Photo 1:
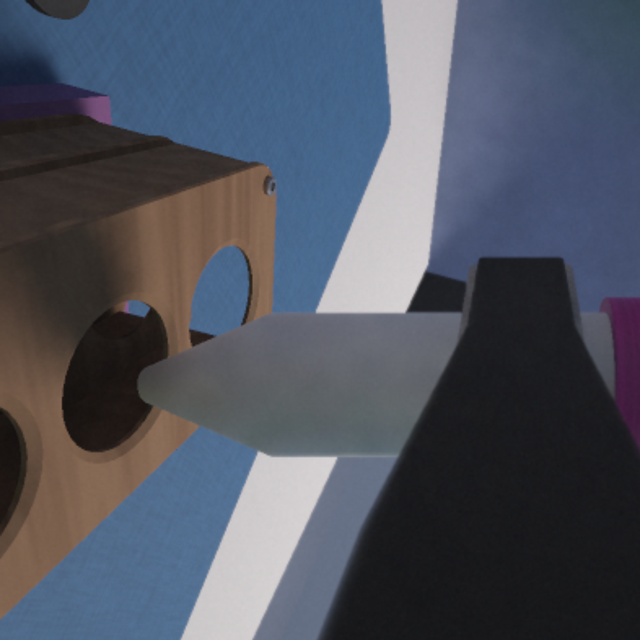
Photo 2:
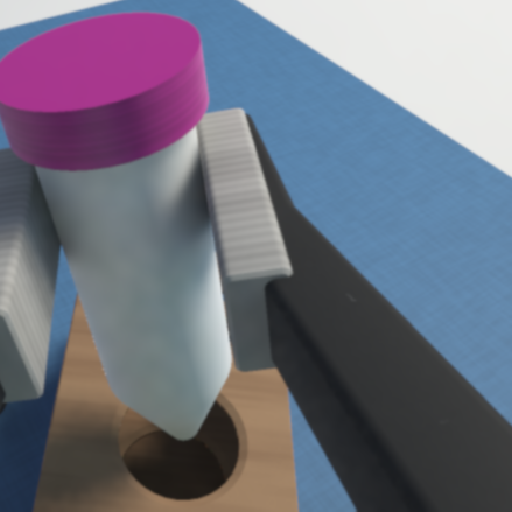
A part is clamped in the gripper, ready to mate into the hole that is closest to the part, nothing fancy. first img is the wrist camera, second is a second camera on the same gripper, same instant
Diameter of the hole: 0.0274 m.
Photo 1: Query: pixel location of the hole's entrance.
[126, 377]
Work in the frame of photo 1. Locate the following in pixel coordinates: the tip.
[148, 385]
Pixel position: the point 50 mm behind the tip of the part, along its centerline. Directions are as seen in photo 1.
[429, 385]
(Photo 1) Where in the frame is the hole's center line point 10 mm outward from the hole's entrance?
[182, 392]
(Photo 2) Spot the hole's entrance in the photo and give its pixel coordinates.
[179, 436]
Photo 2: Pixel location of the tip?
[184, 427]
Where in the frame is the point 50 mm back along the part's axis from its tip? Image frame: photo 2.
[143, 262]
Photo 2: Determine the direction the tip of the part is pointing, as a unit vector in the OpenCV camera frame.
[0.20, 0.79, 0.58]
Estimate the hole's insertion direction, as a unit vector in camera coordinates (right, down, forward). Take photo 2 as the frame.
[-0.03, 0.73, 0.68]
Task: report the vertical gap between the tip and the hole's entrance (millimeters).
3.5 mm
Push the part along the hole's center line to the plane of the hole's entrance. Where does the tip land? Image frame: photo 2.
[182, 434]
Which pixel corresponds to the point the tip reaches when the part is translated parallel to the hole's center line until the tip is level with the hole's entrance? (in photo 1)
[129, 380]
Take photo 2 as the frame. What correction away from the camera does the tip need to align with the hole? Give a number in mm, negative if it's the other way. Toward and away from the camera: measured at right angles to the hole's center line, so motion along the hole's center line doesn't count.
-0.7
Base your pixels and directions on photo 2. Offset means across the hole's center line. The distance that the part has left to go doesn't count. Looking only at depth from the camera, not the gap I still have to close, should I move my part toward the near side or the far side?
Toward the near side.
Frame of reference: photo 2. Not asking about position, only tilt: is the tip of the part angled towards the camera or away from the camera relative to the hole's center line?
Towards
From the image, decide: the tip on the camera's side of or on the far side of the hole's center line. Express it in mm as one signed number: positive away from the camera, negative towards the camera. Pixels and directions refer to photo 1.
+0.9
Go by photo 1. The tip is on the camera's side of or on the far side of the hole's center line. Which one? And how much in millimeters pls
Far side, 0.9 mm
